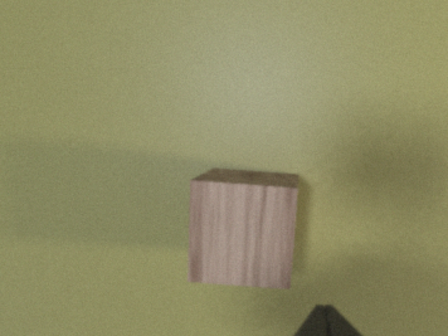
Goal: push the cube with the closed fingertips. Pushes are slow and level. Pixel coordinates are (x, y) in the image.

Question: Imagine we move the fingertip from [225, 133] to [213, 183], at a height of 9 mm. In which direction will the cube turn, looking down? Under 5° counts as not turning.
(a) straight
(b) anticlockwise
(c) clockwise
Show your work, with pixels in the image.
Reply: In the image, it goes mostly down.
The center of mass is at [248, 223]. Projected to the push's height, it's at [251, 216].
The push's line passes left of the center of mass.
Pushing down, left of the center of mass, turns it counterclockwise.
Answer: b
